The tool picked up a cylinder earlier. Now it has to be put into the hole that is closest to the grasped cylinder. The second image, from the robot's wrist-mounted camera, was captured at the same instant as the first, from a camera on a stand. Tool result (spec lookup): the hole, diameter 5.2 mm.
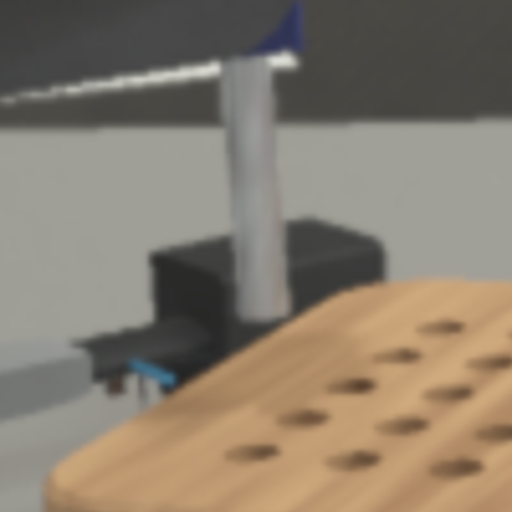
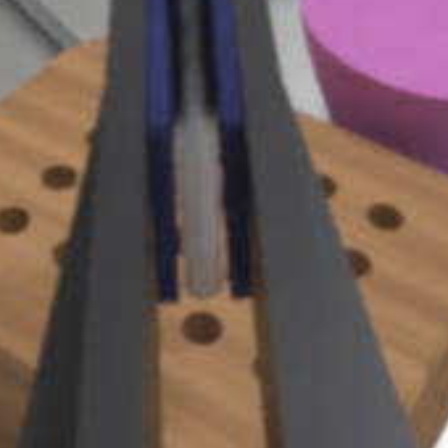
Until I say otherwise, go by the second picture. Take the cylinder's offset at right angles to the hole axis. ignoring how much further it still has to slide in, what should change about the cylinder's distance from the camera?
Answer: make it farther
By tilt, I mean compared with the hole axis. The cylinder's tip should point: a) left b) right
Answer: a
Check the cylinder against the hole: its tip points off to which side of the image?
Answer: Right
